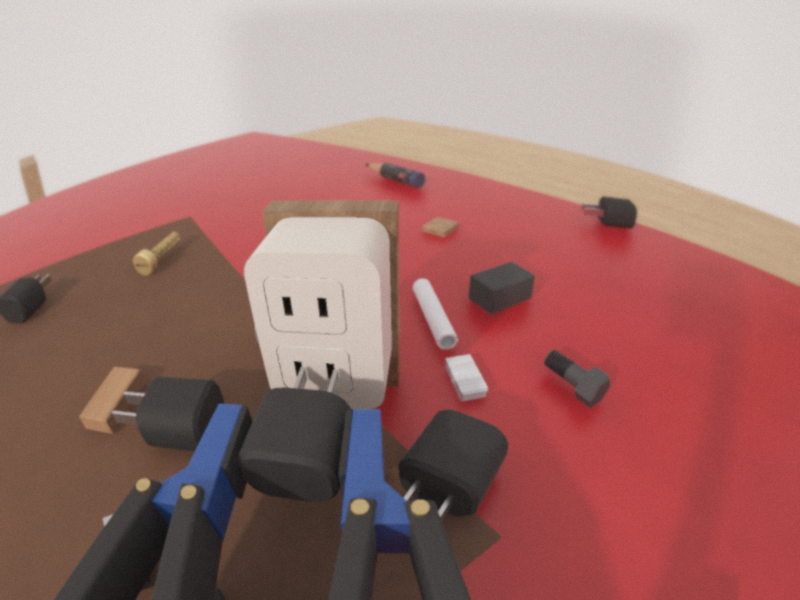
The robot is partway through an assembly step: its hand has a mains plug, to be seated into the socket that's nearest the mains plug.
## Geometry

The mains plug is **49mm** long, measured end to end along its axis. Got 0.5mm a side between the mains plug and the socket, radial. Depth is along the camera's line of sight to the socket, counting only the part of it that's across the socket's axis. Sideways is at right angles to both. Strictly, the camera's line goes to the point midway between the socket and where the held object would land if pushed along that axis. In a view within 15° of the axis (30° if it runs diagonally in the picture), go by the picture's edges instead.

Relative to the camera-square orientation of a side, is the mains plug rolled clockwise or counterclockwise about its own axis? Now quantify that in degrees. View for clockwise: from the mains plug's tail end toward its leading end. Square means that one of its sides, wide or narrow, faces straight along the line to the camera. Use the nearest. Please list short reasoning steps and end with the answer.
Across its leading end, its midline runs from (302,372) to (338,375)
Square to the camera, that would run from (302,367) to (338,380)
So it's rolled about 20° counterclockwise
Final answer: counterclockwise, 20 deg
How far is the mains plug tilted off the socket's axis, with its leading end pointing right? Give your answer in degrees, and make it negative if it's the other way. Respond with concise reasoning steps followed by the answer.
Leading end at (320,374)
30 mm back along its center line: (301,434)
If it were straight, that would be at (301,433)
The difference has a component of 0.4 px left
At about 3.04 px/mm, that's 0.4 / 3.04 = 0.1 mm
Its tail end leans asin(0.1 / 30) = 0° that way
Final answer: 0
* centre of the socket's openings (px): (314,370)
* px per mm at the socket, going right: 2.6
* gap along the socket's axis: 1.6 mm
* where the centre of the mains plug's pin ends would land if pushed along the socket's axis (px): (321,371)
